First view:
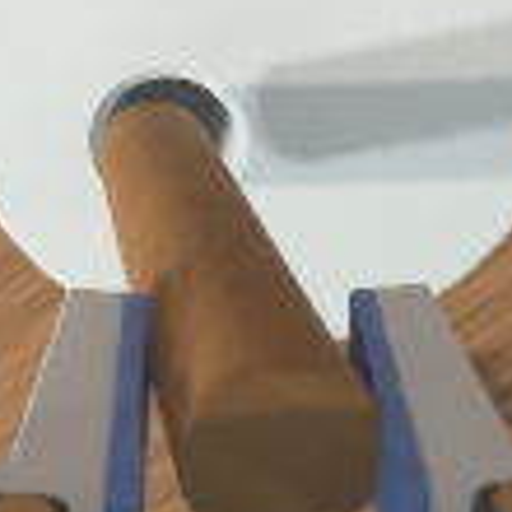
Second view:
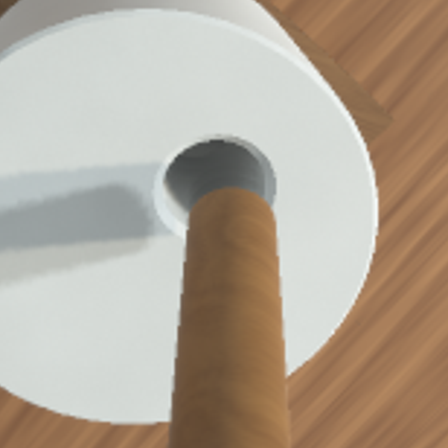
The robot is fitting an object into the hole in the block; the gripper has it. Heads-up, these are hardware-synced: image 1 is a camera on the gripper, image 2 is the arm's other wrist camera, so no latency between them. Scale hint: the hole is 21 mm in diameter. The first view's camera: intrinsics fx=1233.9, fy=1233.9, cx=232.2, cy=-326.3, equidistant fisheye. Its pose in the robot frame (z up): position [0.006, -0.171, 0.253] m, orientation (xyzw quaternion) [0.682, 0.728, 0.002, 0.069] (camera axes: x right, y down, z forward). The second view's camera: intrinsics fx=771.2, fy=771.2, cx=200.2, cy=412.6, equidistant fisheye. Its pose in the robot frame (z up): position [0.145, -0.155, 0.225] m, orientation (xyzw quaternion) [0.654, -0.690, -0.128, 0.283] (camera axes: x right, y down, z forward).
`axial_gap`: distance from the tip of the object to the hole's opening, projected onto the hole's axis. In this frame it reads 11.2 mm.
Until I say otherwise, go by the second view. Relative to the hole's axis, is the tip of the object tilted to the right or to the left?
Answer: Right
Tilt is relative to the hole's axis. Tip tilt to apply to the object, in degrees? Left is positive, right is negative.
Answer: +9°
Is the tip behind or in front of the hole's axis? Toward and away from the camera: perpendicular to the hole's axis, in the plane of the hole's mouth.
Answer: Behind
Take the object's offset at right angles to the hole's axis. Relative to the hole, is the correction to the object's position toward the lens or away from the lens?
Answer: Toward the lens
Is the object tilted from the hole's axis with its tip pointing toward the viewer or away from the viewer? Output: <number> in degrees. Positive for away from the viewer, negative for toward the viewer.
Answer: -2
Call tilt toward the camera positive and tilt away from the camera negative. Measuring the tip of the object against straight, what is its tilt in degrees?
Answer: +2°
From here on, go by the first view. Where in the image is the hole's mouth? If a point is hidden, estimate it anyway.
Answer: [168, 143]
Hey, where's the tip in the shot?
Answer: [154, 156]
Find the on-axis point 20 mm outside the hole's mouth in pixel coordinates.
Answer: [166, 189]
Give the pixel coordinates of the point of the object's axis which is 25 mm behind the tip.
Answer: [176, 208]
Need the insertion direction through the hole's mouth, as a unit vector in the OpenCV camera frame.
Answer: [-0.03, 0.04, 1.00]
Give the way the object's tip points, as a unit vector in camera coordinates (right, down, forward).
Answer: [-0.17, 0.11, 0.98]
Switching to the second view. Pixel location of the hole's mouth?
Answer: [215, 191]
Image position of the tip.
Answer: [231, 225]
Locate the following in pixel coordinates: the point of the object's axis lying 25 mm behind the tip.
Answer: [231, 307]
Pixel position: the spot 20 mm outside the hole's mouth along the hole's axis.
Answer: [228, 239]
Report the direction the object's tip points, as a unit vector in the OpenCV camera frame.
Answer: [0.04, -0.73, 0.69]
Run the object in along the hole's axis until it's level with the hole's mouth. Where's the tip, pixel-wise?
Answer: [224, 199]
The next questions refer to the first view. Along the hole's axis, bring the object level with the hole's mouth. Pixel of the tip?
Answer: [156, 131]
